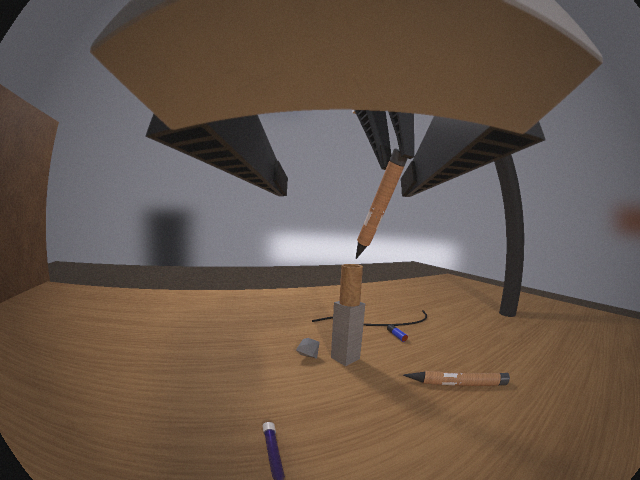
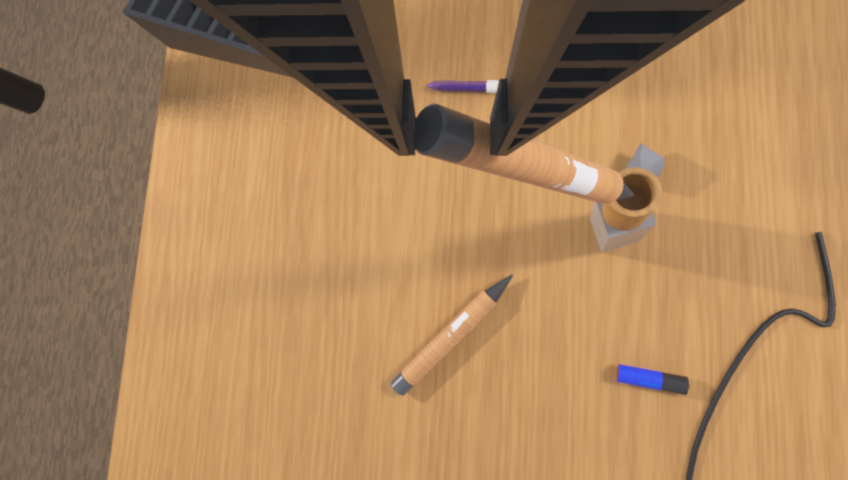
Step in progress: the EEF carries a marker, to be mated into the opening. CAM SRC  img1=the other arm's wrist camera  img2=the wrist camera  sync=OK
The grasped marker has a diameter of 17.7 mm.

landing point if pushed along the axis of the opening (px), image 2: (630, 198)
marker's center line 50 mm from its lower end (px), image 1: (370, 227)
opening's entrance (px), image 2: (634, 191)
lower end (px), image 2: (632, 194)
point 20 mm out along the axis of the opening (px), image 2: (639, 182)
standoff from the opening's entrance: 9.8 mm

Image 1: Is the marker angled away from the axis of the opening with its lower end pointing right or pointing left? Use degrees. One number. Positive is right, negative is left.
-17

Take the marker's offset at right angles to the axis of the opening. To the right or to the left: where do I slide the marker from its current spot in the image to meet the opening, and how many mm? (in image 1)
To the left, 4.6 mm
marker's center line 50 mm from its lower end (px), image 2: (583, 179)
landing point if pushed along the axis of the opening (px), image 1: (355, 265)
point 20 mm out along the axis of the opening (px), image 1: (353, 250)
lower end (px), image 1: (356, 258)

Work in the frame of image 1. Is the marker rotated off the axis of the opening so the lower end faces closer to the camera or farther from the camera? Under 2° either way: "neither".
farther
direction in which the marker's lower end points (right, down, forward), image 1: [-0.29, 0.81, 0.52]
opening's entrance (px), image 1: (352, 265)

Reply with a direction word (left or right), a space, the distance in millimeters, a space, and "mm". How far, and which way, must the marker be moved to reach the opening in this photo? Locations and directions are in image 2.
right 2.5 mm

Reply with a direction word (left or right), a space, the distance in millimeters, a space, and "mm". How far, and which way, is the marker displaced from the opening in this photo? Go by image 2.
left 2.5 mm
